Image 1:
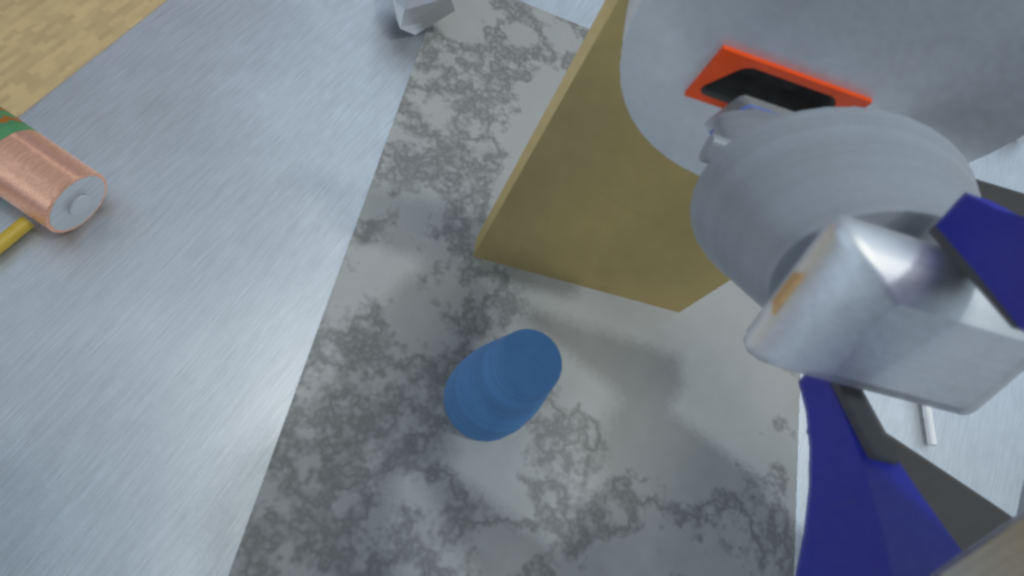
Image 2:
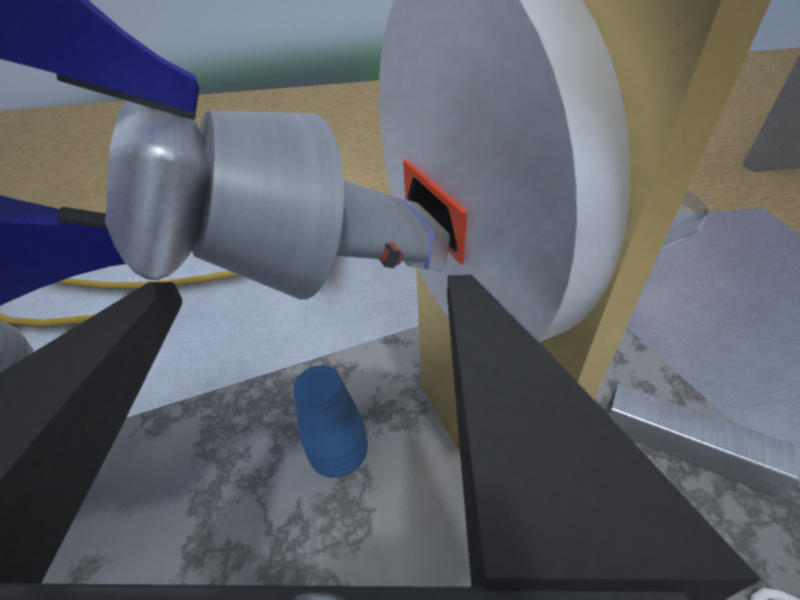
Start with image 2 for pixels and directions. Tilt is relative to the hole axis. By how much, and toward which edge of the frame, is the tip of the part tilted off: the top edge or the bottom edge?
23° toward the bottom edge

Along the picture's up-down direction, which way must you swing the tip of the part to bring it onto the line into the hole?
Upward

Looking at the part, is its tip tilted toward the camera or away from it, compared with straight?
away

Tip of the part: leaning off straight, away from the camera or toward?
Away

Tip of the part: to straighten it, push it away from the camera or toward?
Toward

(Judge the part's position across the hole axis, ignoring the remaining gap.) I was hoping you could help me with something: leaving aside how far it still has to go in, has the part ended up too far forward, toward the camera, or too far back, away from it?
back

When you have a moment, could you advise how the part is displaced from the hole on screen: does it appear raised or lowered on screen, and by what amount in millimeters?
Lowered, 6.4 mm

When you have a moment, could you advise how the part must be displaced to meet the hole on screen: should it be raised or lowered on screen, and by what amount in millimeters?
Raised, 6.4 mm
